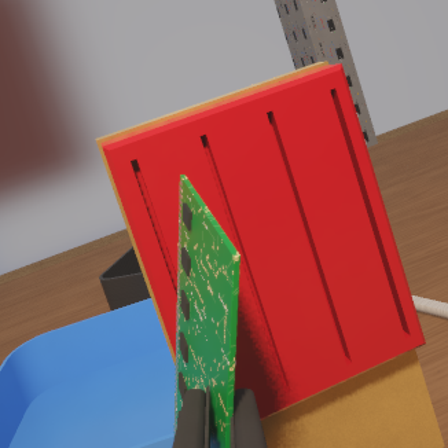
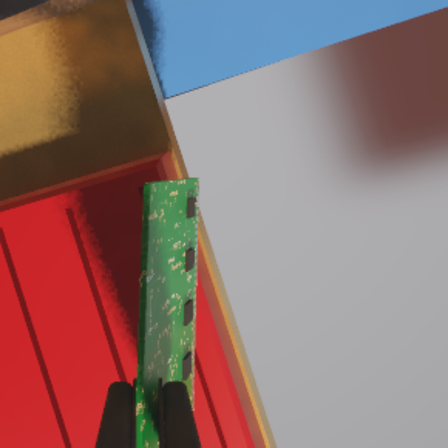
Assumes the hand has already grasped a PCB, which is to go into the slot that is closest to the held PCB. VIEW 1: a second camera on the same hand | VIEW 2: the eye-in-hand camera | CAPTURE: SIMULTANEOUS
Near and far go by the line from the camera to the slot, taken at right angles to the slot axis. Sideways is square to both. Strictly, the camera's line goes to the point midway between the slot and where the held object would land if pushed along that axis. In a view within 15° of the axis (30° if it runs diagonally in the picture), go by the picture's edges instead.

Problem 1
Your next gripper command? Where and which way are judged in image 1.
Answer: Swing the PCB's back end 10.4° toward the camera, pivoting on its leading end. Twist it 18.0° counterclockwise, as seen from its back end. Move the PCB 4.0 mm right and 2.3 mm toward the camera. Then push it straight in.
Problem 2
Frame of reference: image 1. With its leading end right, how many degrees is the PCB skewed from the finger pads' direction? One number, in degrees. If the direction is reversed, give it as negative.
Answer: -15.0
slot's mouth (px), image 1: (179, 294)
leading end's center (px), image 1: (178, 321)
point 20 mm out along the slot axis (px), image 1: (189, 315)
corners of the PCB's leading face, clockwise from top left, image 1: (179, 182), (184, 182), (178, 446), (173, 447)
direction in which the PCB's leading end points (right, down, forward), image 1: [-0.26, -0.21, 0.94]
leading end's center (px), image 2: (192, 351)
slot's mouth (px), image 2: (190, 339)
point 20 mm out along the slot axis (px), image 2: (180, 370)
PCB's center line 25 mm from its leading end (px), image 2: (173, 378)
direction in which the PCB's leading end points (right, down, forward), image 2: [0.26, 0.13, 0.96]
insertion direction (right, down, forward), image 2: [0.22, -0.05, 0.97]
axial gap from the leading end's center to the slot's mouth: 15.2 mm
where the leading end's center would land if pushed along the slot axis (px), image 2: (199, 329)
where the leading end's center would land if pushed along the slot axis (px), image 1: (172, 305)
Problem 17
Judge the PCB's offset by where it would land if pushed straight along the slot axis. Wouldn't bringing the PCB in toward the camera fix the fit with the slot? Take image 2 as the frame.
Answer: No
